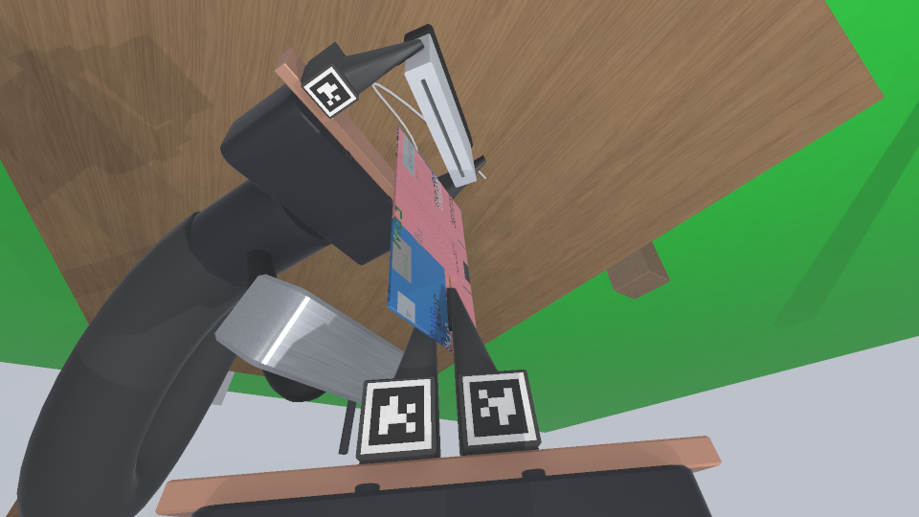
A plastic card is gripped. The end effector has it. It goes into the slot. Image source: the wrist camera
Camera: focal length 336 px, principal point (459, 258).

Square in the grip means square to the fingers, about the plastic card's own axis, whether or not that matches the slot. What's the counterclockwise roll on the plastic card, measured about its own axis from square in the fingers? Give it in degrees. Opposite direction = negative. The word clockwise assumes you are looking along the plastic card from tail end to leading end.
29

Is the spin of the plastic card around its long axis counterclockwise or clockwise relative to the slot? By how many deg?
9° counterclockwise

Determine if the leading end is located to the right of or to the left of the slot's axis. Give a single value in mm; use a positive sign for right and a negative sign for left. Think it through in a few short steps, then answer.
Leading end at (432, 173), slot at (445, 134)
Gap along the axis ≈ 22.5 mm
Pushed straight in, it lands at (431, 146)
Its miss has a component of 14.4 px left
Scale that way ≈ 2.0 px/mm
Offset = 14.4 / 2.0 = 7.2 mm
Answer: -7.2

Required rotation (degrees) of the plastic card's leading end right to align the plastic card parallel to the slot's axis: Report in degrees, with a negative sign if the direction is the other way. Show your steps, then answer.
Leading end at (432, 173)
50 mm back along its center line: (437, 255)
If it were straight, that would be at (436, 254)
The difference has a component of 1.7 px right
At about 2.7 px/mm, that's 1.7 / 2.7 = 0.6 mm
Its tail end leans asin(0.6 / 50) = 1° that way, so its leading end points left
Answer: 1

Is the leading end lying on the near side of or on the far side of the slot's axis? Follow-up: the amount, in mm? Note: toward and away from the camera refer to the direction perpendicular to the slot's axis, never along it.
6.6 mm to the far side

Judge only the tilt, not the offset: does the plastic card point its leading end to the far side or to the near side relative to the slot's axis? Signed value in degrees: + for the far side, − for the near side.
0

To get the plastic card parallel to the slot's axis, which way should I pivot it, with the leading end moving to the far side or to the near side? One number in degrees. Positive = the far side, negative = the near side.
0
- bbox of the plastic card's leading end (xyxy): [399, 128, 459, 209]
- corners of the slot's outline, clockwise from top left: (420, 81), (425, 79), (464, 176), (461, 177)
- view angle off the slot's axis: 30°
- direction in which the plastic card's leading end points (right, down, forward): [-0.09, -0.77, 0.64]
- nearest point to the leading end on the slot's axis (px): (447, 160)
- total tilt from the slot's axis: 1°
